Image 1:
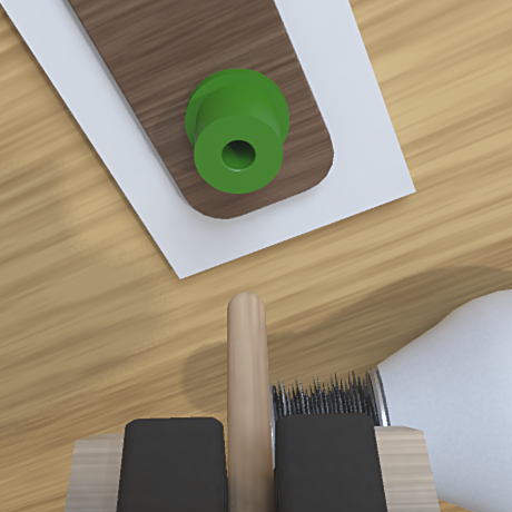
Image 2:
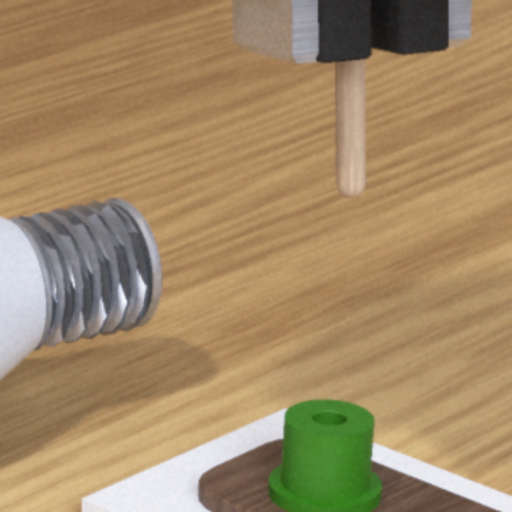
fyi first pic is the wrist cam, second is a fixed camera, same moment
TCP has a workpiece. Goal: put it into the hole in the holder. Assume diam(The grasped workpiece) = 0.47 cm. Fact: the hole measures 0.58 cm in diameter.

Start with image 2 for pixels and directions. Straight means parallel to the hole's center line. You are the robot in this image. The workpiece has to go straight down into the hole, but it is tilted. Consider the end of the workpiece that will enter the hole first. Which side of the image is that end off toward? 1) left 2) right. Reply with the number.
2

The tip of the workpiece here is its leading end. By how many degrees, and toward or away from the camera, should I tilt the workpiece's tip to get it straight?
8 degrees, away from the camera.

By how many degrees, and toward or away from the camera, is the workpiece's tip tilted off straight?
8 degrees, toward the camera.

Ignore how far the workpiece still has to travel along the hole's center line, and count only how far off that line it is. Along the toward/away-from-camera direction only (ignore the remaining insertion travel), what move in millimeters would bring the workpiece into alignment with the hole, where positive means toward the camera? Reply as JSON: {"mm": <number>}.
{"mm": -2.5}

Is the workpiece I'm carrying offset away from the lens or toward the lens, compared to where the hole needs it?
It's offset toward the lens.
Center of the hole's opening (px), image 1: [238, 155]
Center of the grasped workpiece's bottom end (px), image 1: [245, 296]
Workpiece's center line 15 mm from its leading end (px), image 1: [248, 399]
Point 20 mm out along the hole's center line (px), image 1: [240, 222]
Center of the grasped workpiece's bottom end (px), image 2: [350, 197]
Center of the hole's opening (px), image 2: [329, 417]
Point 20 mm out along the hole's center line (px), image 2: [336, 308]
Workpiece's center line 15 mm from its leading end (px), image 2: [350, 105]
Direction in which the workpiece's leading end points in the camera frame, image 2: [0.05, 0.96, 0.28]
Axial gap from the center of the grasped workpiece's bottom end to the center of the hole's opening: 40.4 mm
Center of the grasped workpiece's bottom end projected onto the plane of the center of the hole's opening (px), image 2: [335, 424]
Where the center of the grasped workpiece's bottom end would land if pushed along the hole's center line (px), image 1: [239, 141]

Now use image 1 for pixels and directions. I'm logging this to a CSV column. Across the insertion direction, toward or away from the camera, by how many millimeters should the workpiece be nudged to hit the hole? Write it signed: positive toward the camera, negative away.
-2.8

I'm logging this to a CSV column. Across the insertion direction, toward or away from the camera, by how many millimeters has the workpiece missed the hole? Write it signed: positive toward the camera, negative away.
2.8

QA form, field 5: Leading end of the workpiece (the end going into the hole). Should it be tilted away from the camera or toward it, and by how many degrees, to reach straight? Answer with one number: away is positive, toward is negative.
9°

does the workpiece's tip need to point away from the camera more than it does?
yes
